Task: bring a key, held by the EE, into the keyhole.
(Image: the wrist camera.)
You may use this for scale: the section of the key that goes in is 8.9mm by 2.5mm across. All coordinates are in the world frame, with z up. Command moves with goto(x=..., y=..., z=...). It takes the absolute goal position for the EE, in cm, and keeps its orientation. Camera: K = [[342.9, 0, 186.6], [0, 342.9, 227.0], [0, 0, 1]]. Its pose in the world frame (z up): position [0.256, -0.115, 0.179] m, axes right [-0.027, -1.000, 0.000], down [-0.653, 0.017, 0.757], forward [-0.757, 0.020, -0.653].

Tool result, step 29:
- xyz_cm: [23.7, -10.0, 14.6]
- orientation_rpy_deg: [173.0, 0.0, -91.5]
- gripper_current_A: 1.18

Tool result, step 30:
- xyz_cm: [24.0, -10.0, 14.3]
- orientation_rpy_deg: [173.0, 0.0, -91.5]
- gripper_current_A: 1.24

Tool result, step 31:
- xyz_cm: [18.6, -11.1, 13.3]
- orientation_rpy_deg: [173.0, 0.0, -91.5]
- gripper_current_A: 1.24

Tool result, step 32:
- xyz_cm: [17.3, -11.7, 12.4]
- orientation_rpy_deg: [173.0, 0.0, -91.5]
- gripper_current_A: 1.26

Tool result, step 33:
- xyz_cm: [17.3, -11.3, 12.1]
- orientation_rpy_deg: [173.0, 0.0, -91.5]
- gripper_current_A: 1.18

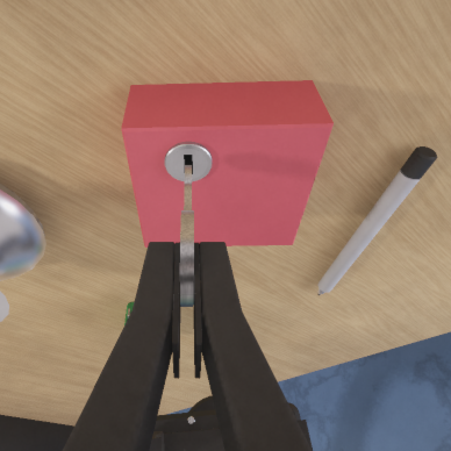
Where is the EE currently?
[17.3, -11.3, 12.1]
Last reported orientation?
[173.0, 0.0, -91.5]
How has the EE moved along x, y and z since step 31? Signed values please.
[-1.3, -0.2, -1.2]
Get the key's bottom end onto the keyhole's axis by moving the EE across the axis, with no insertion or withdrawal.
goto(x=16.9, y=-11.3, z=12.1)
